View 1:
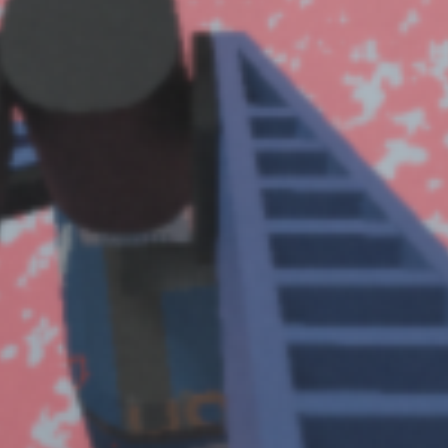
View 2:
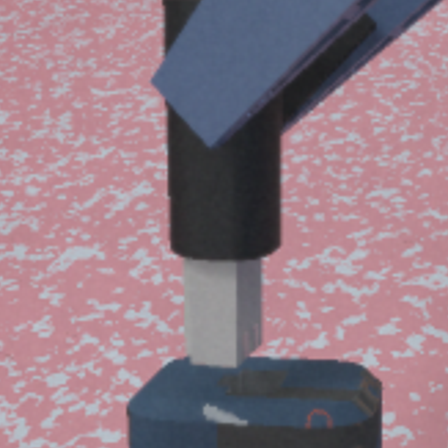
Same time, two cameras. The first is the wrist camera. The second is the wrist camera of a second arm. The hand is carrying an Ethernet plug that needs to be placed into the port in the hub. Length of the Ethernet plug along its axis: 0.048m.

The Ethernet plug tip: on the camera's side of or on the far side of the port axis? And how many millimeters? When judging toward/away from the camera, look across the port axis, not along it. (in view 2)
Camera's side, 2.6 mm

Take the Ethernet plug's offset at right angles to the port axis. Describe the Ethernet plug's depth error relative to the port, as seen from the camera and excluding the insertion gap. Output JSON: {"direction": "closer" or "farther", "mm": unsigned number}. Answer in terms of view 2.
{"direction": "closer", "mm": 2.6}

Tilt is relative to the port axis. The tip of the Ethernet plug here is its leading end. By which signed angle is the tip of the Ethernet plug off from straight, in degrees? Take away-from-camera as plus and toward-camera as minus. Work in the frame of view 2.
+3°

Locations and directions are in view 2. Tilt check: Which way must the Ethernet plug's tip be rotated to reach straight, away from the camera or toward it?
The tip must be rotated 3° toward the camera.

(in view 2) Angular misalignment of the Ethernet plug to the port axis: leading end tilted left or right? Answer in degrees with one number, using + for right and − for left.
0
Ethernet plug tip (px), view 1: (137, 213)
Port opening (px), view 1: (174, 257)
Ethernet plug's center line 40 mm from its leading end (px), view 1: (98, 66)
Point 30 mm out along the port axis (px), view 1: (166, 154)
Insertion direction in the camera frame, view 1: [0.02, 0.53, 0.85]
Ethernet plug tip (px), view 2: (228, 354)
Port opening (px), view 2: (258, 381)
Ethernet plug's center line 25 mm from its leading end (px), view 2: (225, 176)
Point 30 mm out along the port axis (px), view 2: (256, 171)
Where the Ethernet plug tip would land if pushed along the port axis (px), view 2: (228, 387)
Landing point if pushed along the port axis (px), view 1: (139, 228)
